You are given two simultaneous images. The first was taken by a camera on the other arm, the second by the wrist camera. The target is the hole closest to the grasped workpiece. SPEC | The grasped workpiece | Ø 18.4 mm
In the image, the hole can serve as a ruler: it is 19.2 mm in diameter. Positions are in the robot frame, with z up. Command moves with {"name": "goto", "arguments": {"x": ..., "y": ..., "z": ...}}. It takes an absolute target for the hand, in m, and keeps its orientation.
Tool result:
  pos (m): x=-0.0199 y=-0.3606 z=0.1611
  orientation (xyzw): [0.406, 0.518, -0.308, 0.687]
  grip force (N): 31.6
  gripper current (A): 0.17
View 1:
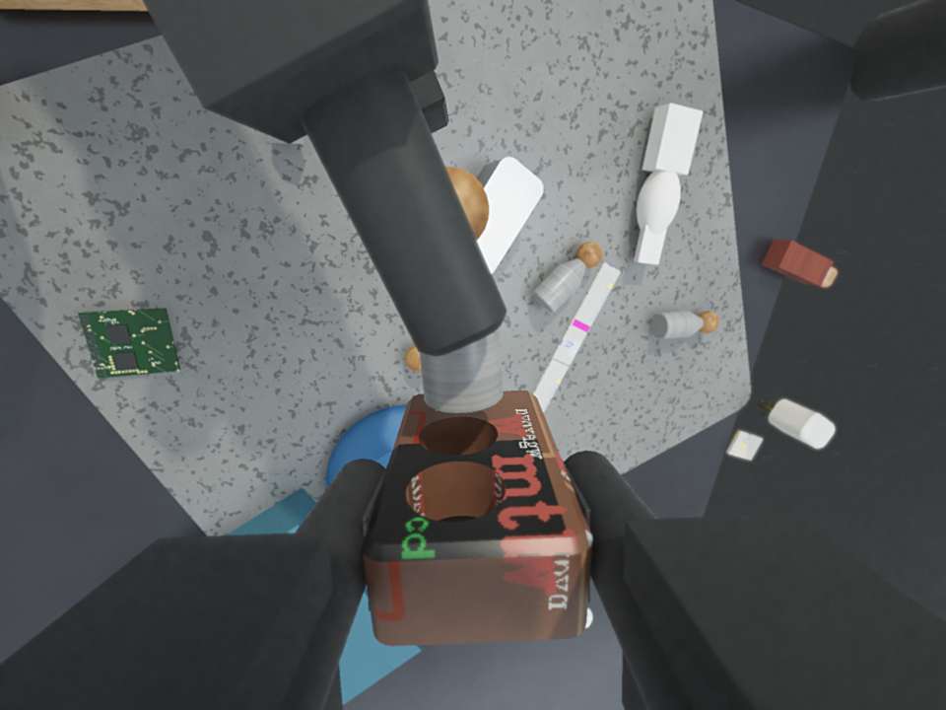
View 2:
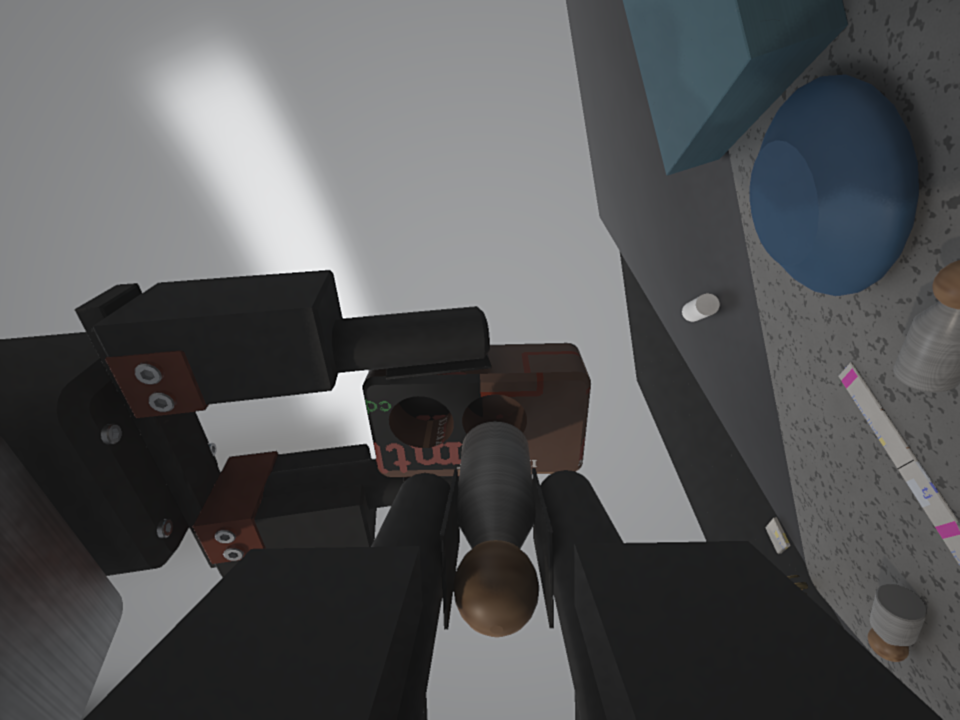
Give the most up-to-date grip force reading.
31.6 N

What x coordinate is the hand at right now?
-0.0199
